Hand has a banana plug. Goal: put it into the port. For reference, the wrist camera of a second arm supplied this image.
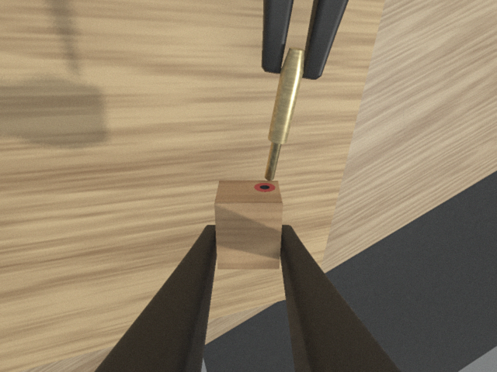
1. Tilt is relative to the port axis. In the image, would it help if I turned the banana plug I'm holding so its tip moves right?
Yes
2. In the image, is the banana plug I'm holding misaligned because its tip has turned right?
No
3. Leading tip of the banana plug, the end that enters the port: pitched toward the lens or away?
Away
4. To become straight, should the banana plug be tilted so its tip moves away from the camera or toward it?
It should be tilted so its tip moves toward the camera.
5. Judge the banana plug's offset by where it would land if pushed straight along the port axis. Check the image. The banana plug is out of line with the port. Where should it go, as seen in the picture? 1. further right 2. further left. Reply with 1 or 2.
2
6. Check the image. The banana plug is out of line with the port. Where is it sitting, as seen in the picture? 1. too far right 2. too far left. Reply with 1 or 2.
1
